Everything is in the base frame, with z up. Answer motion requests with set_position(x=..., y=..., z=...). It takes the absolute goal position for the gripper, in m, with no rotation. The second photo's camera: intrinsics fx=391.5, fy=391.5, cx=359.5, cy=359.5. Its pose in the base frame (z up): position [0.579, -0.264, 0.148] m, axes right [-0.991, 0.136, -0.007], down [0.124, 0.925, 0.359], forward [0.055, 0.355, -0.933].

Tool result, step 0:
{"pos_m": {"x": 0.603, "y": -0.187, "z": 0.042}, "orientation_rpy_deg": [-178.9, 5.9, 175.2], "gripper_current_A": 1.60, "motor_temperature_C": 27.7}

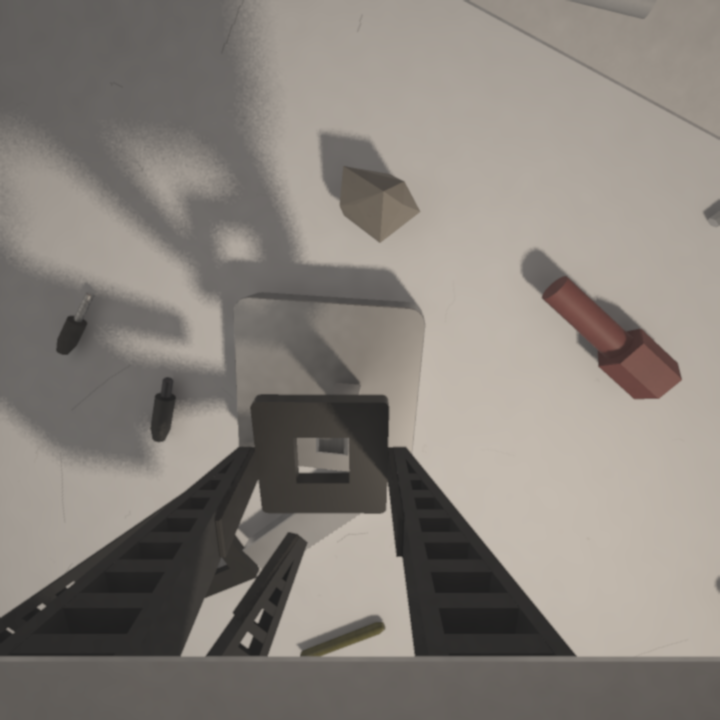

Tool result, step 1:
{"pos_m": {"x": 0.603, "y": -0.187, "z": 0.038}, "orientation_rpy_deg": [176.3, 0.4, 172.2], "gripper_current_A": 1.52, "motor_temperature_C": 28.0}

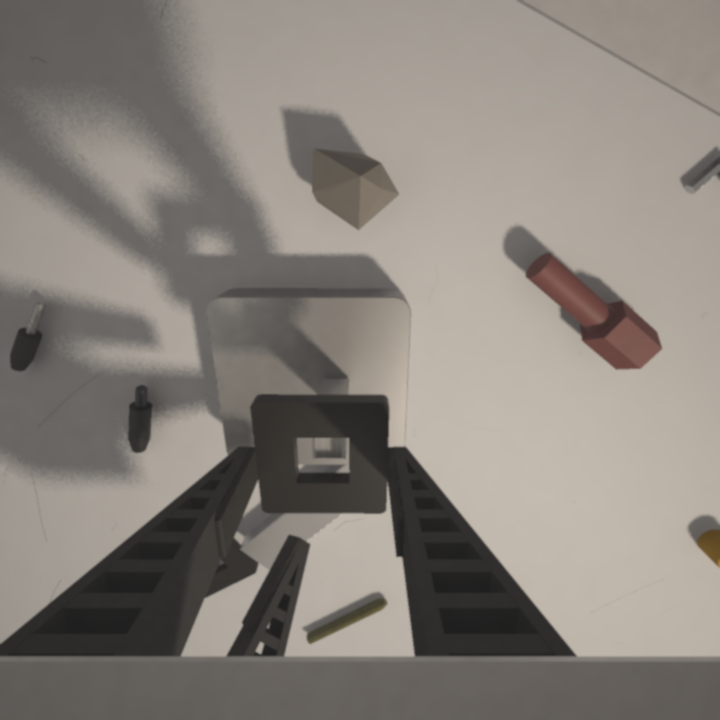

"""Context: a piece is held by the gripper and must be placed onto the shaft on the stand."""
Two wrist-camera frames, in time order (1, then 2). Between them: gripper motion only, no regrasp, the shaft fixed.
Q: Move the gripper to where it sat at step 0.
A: set_position(x=0.603, y=-0.187, z=0.042)
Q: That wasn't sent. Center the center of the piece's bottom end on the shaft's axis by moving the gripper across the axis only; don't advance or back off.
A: set_position(x=0.602, y=-0.186, z=0.038)
